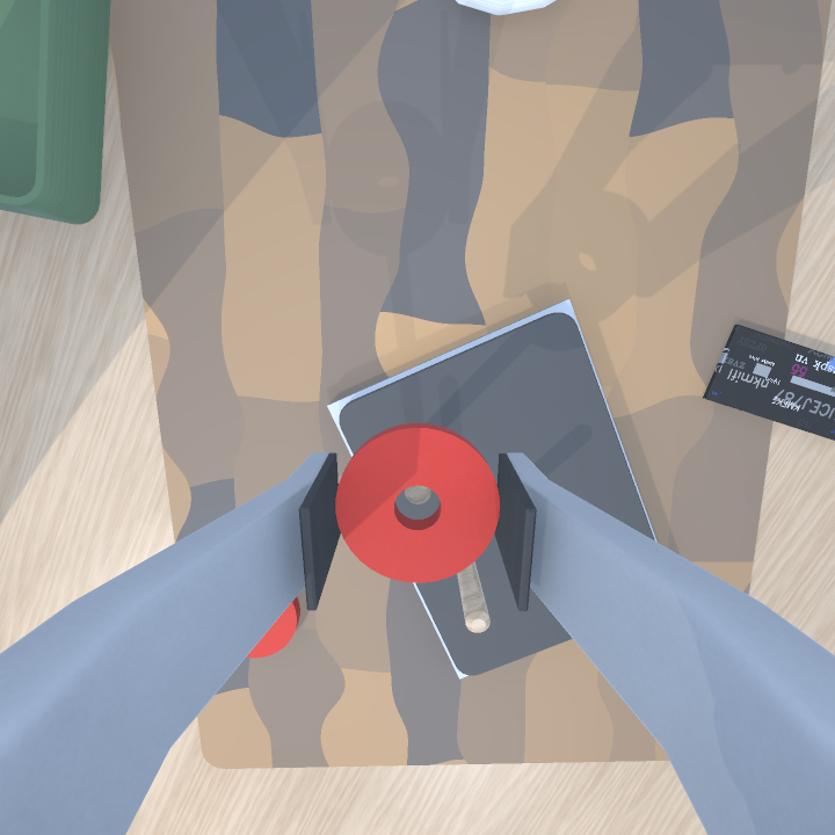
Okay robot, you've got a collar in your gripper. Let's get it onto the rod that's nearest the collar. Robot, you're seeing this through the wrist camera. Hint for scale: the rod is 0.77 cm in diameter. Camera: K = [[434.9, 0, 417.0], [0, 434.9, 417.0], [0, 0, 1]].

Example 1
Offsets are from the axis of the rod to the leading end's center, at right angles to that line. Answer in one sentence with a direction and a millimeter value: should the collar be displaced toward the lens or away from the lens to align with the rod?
It should be displaced 2 mm away from the lens.
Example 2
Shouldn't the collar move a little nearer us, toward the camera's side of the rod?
No
